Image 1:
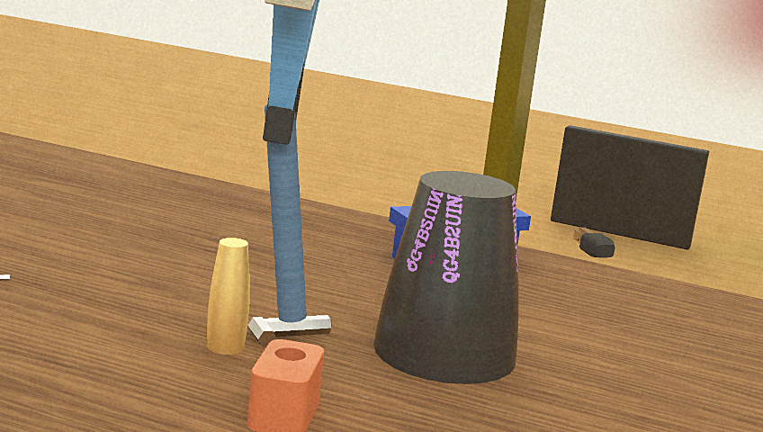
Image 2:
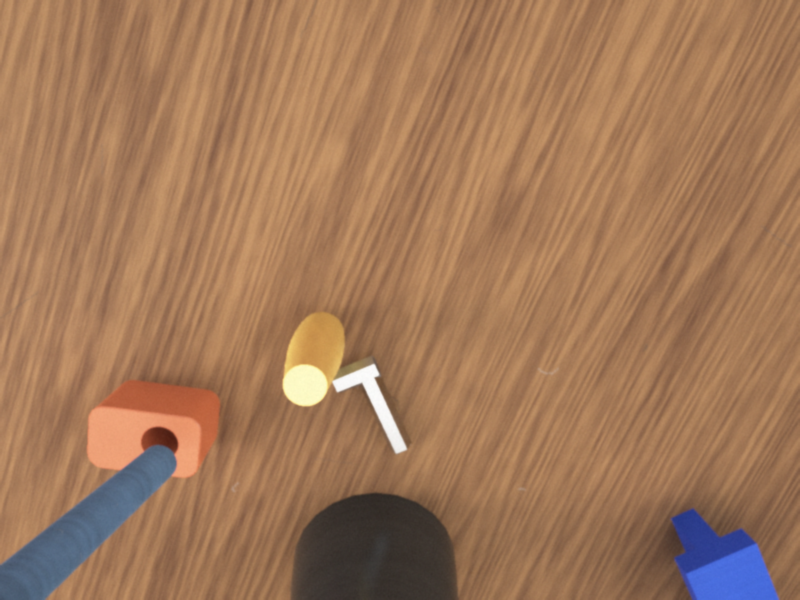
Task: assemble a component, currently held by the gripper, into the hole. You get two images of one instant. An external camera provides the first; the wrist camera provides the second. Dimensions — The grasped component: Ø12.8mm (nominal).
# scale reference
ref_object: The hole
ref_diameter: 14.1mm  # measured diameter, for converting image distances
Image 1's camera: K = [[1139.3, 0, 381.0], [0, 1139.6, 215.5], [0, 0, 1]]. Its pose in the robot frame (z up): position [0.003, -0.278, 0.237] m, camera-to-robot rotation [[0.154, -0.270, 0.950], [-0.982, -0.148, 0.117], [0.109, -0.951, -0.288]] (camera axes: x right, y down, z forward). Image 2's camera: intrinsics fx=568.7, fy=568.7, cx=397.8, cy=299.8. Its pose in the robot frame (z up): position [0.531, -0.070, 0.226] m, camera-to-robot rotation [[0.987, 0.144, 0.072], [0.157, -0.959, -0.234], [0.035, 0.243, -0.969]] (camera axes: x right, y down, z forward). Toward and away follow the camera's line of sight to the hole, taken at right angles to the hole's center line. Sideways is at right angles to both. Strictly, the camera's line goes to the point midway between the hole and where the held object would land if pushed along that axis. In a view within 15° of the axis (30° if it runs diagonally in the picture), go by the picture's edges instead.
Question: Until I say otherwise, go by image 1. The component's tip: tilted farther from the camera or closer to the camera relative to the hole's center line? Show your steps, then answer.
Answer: If it were straight, the component would be seen about 68° from end-on
It's seen about 65° from end-on
Its rear end leans 68 - 65 = 3° closer to the camera, so its tip points farther from the camera
Final answer: Farther
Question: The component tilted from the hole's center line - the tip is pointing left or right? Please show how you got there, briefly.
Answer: Tip at (292, 316)
50 mm back along its center line: (286, 211)
If it were straight, that would be at (302, 210)
The difference has a component of 16.0 px left
At about 2.31 px/mm, that's 16.0 / 2.31 = 6.9 mm
Its rear end leans asin(6.9 / 50) = 8° that way, so its tip points right
Final answer: Right
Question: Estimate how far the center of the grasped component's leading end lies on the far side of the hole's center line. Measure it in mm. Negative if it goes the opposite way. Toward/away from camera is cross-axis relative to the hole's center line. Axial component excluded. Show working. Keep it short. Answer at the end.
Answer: Image 1: tip at (292, 316), hole at (290, 354)
Image 2: tip at (159, 462), hole at (159, 443)
Let g be the gap along the axis, d the offset away from image 1's camera, and s the offset to the right in image 1
s ≈ -0.7 mm
In image 1 it looks 16.8 mm out along the axis: 0.91 g + 0.41 d = 16.8
In image 2 it looks 5.3 mm out along the axis: 0.56 g - 0.54 d + 0.63 s = 5.3
Solving: g = 15.8 mm, d = 5.8 mm
Final answer: 5.8
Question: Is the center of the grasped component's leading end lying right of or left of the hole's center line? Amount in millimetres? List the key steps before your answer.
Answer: Tip at (292, 316), hole at (290, 354)
Gap along the axis ≈ 15.8 mm
Pushed straight in, it lands at (289, 348)
Its miss has a component of 1.6 px left
Scale that way ≈ 2.23 px/mm
Offset = 1.6 / 2.23 = 0.7 mm
Final answer: 0.7 mm left
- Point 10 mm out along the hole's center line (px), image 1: (292, 333)
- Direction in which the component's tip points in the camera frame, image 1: [0.03, 0.94, 0.35]
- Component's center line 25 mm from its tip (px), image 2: (123, 494)
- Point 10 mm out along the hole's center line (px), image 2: (149, 456)
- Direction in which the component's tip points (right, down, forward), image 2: [0.03, -0.11, 0.99]
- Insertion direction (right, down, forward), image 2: [-0.04, -0.24, 0.97]
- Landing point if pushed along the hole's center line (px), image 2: (174, 441)
